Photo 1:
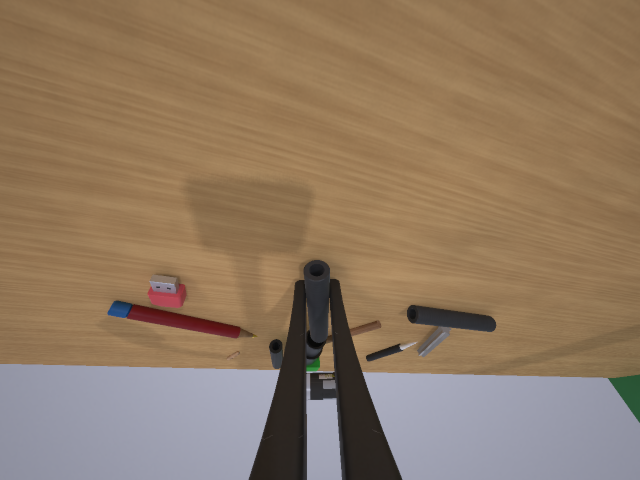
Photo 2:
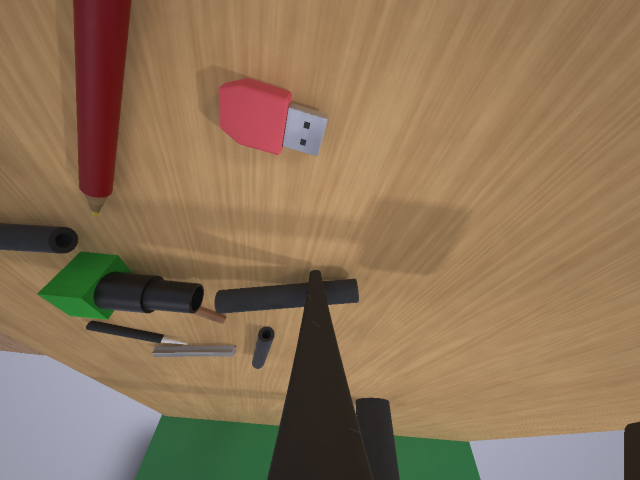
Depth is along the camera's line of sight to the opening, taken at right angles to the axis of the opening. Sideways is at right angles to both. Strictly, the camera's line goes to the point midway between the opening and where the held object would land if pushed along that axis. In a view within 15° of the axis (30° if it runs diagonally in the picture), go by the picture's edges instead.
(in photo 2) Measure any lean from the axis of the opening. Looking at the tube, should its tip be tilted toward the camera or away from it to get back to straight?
toward

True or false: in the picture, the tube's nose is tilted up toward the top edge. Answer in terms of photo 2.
False
